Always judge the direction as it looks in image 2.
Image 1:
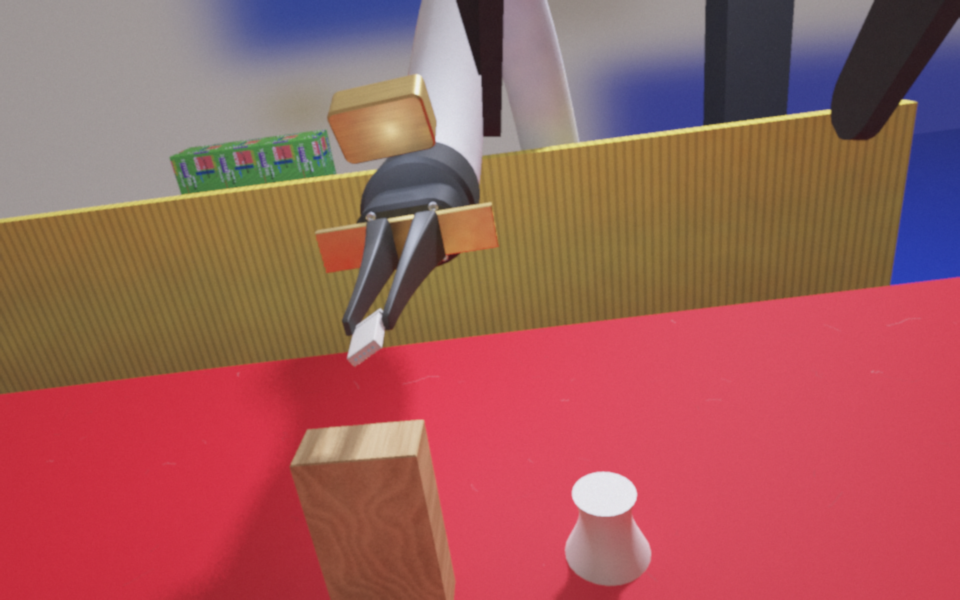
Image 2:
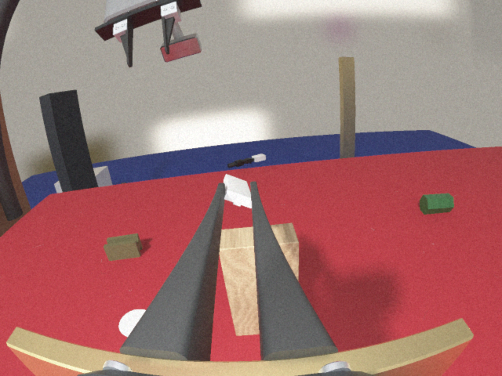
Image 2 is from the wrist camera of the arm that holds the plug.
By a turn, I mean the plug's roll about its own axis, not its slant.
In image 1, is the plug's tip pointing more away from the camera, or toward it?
Toward

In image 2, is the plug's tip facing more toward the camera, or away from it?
Away

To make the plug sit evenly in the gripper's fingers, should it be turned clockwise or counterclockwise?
Counterclockwise

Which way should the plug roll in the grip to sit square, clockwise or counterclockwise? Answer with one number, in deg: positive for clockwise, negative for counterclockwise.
-26
